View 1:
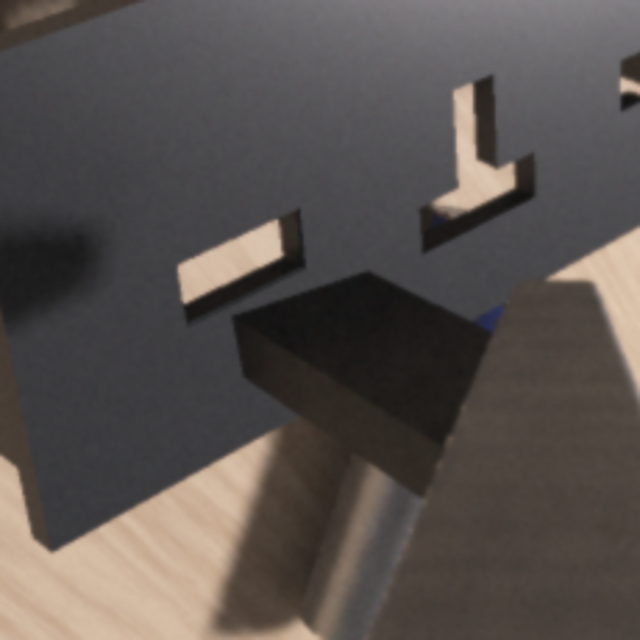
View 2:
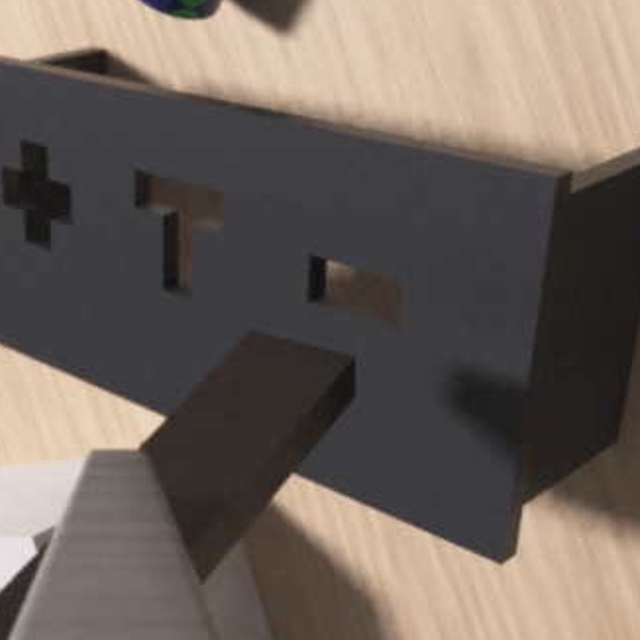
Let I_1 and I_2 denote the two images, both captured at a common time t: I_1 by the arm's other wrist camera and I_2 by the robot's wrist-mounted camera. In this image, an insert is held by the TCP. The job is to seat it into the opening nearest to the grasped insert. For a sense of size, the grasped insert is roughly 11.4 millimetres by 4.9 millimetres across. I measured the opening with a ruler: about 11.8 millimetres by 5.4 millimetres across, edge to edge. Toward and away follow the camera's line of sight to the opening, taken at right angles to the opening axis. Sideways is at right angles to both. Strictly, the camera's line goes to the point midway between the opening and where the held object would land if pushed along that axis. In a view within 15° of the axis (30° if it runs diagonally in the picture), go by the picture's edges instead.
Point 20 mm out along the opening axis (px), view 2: x=228, y=347
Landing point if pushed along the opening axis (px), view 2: x=383, y=324
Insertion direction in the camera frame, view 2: [0.73, -0.33, 0.60]
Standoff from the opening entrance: 13 mm
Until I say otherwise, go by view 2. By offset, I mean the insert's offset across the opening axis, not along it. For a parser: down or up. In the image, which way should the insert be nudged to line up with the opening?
up
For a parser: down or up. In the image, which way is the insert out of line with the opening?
down
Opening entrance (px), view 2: x=353, y=293
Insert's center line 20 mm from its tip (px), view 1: x=439, y=400
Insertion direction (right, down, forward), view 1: [-0.71, -0.34, 0.62]
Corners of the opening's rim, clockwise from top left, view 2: x=311, y=256, x=402, y=282, x=397, y=331, x=308, y=302
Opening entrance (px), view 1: x=243, y=267
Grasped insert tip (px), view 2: x=304, y=361
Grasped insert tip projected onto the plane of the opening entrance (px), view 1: x=198, y=260
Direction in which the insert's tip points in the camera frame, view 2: [0.57, -0.56, 0.60]
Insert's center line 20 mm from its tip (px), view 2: x=200, y=478
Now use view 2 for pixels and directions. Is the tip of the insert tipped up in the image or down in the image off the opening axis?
Up
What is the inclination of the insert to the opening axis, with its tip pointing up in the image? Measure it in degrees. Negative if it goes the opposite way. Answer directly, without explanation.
16
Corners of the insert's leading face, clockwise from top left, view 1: x=229, y=314, x=366, y=269, x=376, y=329, x=241, y=376
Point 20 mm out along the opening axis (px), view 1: x=408, y=361
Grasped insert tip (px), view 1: x=304, y=322
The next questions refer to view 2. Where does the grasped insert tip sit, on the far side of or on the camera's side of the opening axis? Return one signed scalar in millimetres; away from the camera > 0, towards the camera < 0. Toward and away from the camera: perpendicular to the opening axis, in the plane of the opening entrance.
-2
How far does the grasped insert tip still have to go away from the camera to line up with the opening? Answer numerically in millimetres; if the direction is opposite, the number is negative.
2
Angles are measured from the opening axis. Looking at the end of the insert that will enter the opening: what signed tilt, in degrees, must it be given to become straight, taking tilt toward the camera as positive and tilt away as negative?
2°
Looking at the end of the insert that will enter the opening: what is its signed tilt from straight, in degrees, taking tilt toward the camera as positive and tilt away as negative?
-2°
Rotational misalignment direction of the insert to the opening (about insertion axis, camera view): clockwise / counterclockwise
clockwise
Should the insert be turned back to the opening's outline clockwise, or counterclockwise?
counterclockwise
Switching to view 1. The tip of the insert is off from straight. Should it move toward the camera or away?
toward
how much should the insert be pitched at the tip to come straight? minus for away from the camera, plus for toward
+16°
